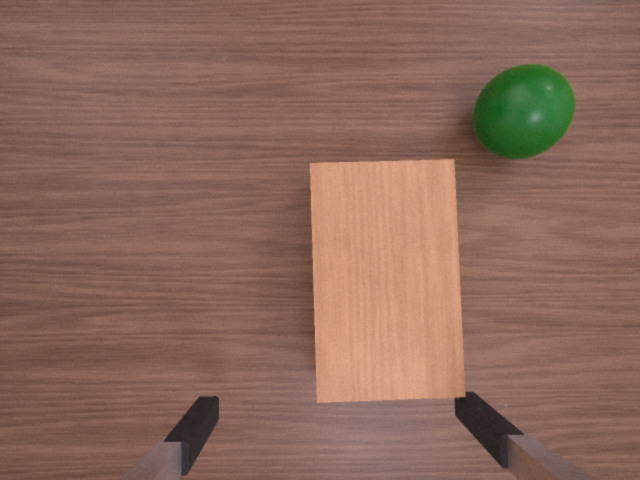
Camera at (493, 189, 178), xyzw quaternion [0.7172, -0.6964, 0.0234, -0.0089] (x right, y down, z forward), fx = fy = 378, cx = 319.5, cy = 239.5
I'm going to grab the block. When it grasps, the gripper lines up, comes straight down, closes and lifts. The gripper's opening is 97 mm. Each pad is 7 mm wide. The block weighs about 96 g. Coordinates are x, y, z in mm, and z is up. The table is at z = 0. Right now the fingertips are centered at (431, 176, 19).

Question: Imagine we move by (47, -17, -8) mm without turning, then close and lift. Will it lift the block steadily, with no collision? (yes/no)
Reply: yes

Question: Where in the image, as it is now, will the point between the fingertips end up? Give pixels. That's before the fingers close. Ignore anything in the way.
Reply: (378, 290)

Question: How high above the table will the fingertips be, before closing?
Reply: 11 mm

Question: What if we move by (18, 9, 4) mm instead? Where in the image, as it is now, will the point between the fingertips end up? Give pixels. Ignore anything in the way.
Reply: (317, 363)

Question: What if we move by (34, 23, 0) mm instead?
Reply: (283, 320)
